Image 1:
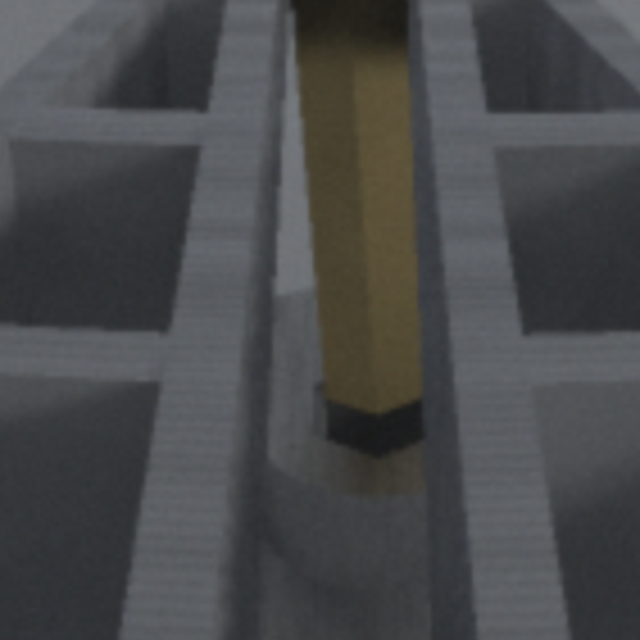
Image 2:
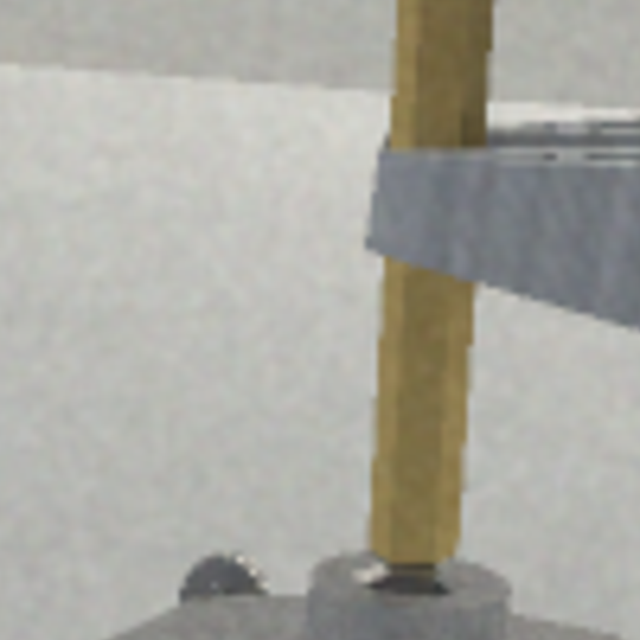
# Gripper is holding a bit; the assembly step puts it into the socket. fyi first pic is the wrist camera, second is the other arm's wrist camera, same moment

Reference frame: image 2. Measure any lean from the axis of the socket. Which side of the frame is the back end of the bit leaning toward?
Left

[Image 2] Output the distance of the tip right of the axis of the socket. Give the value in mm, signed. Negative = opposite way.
0

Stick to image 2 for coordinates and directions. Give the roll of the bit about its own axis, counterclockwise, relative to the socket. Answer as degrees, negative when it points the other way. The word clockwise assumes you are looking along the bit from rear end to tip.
0

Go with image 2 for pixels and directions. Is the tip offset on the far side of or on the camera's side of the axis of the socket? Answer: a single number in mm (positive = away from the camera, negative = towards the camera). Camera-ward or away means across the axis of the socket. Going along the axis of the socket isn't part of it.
0
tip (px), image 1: (377, 384)
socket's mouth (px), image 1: (378, 408)
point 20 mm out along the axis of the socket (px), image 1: (372, 170)
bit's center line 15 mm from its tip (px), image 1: (364, 199)
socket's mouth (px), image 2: (410, 580)
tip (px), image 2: (412, 555)
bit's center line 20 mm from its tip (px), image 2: (426, 327)
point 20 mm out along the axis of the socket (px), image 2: (436, 351)
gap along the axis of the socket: 2 mm
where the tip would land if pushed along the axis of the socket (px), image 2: (409, 580)
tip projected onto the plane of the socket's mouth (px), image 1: (377, 408)
